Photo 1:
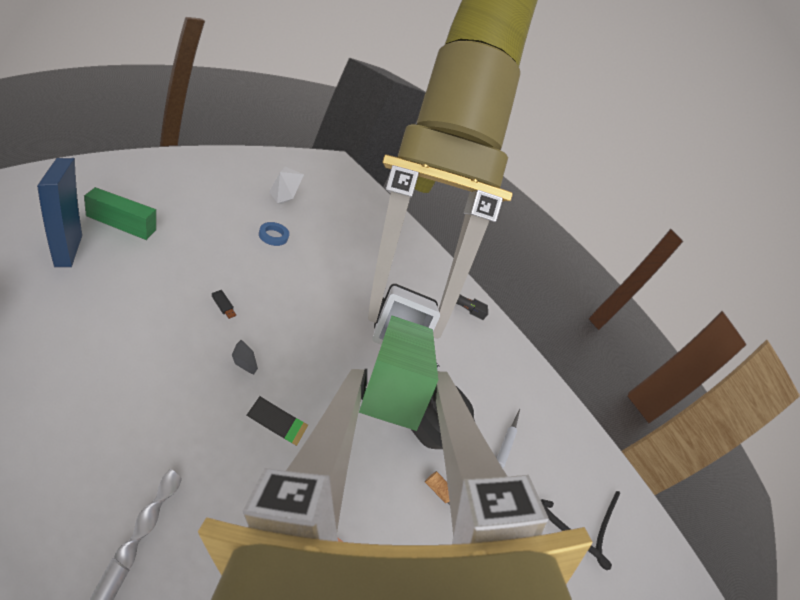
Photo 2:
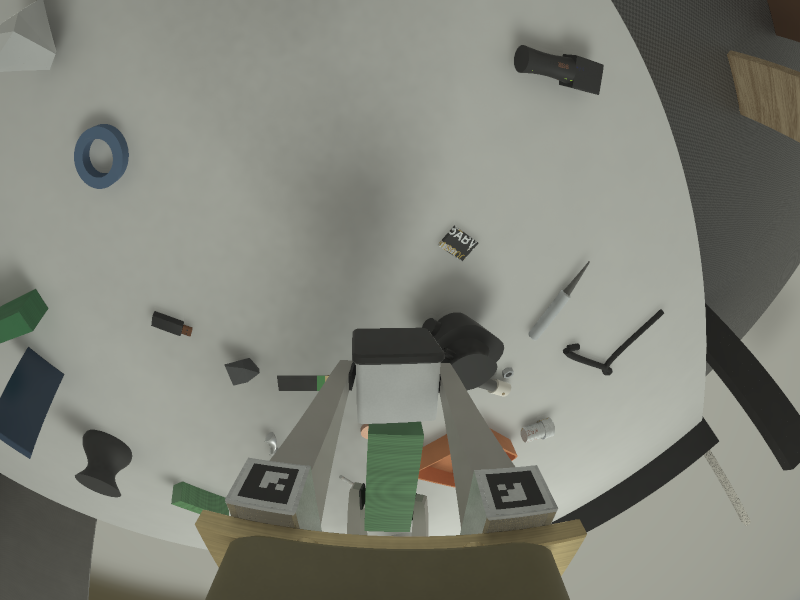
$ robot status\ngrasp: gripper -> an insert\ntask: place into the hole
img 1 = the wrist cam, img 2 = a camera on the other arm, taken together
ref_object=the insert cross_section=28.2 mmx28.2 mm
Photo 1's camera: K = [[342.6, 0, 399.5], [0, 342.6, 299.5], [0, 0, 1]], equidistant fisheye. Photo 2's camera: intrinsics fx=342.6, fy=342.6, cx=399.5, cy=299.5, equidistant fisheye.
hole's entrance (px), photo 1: [405, 327]
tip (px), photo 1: [405, 341]
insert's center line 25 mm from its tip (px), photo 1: [403, 355]
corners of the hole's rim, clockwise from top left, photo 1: [394, 300], [433, 316], [417, 353], [378, 338]
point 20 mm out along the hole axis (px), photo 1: [406, 336]
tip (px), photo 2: [395, 420]
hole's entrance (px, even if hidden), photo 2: [393, 403]
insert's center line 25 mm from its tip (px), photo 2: [391, 456]
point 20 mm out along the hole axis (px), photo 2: [392, 435]
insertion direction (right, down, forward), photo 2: [0.02, -0.98, -0.21]
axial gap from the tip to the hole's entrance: 13.8 mm
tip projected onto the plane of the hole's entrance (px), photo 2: [395, 398]
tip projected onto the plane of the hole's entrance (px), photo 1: [405, 335]
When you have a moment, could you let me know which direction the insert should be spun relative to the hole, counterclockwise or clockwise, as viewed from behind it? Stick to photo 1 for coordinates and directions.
Clockwise
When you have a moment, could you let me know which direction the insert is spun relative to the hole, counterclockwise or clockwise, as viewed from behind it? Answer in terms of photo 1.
Counterclockwise
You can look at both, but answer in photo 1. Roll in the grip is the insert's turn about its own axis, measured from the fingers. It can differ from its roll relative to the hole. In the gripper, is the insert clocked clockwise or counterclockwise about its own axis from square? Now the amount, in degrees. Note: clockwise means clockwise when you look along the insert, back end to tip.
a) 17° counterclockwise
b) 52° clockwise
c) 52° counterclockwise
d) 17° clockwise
d
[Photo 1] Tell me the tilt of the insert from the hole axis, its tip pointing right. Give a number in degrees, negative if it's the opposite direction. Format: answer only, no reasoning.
3
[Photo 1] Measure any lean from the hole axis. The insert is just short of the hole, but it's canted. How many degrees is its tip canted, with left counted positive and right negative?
-3°
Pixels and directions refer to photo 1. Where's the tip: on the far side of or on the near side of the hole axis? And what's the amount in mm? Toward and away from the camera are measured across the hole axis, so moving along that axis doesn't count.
5.5 mm to the far side
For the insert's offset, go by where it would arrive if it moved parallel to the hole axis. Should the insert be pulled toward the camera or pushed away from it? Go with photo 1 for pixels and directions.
pulled
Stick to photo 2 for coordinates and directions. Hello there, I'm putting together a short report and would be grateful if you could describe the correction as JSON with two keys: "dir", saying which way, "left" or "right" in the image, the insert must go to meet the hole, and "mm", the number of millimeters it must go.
{"dir": "left", "mm": 1.0}
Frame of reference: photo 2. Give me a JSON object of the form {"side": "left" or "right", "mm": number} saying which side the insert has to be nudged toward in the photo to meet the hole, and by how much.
{"side": "left", "mm": 1.0}
